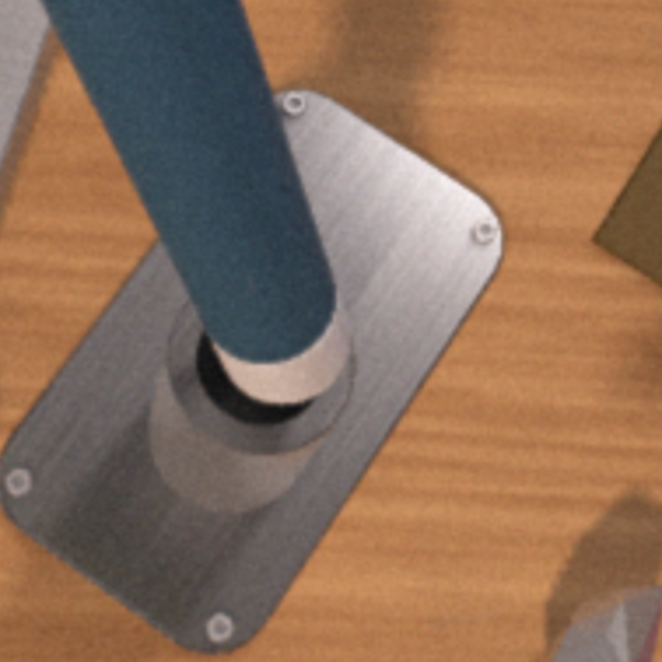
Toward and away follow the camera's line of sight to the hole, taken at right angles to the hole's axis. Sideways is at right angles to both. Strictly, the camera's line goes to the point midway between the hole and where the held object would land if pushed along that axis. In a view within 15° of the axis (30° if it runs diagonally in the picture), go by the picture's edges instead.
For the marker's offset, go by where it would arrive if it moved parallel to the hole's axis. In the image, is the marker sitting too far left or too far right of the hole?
Right

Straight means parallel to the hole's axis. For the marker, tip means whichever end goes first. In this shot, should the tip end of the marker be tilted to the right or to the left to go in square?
It should be tilted to the left.

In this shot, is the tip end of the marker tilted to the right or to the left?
It's tilted to the right.

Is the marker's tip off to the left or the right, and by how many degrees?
The right, 18°
